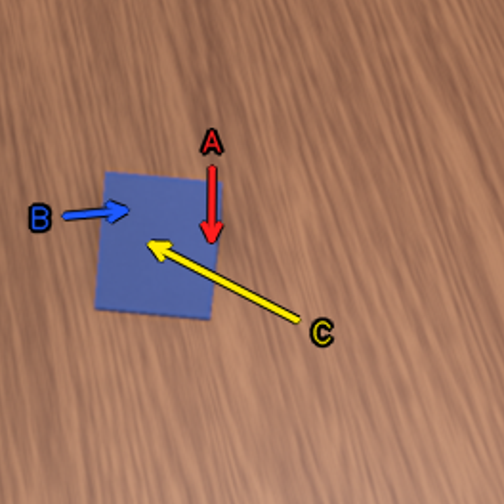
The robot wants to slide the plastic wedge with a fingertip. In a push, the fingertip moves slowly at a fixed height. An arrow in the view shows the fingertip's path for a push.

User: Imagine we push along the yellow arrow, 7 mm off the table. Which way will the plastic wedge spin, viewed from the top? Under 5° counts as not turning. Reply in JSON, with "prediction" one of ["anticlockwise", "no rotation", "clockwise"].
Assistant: {"prediction": "clockwise"}
